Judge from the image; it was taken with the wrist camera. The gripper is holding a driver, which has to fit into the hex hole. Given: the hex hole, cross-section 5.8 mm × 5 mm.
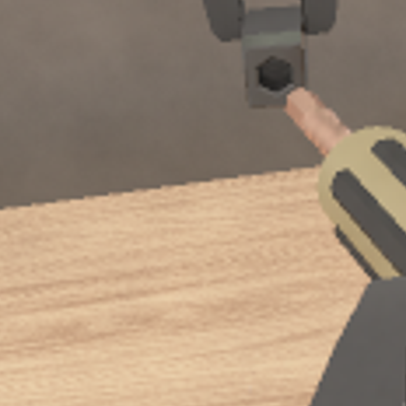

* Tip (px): (299, 102)
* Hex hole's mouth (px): (274, 76)
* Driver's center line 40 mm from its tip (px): (385, 194)
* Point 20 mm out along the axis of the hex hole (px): (271, 116)
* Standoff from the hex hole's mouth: 11 mm
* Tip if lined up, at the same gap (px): (273, 98)
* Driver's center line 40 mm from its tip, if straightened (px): (297, 196)
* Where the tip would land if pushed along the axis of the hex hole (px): (300, 80)

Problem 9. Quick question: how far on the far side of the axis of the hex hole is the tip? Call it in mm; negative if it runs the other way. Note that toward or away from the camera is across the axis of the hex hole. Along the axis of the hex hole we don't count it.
0

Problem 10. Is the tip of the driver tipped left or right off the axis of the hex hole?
Left

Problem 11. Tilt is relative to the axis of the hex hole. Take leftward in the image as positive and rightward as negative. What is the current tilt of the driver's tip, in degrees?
17°

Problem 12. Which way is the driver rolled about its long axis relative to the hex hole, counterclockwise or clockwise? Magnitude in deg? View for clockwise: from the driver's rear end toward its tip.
Clockwise, 8°
